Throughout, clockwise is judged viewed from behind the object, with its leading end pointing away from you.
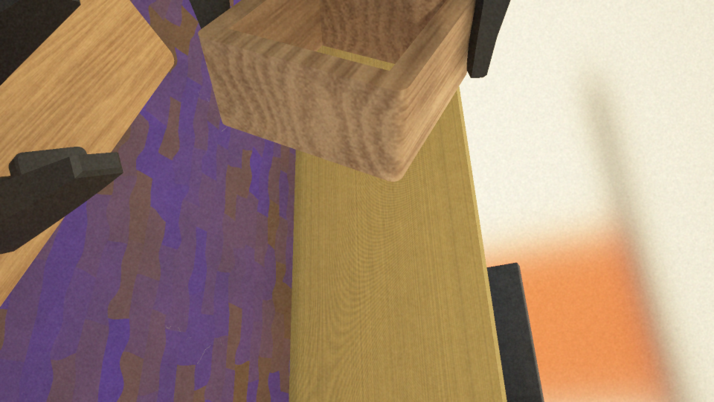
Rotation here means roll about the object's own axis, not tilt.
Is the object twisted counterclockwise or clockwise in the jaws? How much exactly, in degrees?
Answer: 28° clockwise
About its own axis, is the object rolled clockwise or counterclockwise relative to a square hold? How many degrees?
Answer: 28° clockwise
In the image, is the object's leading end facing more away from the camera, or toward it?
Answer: Away
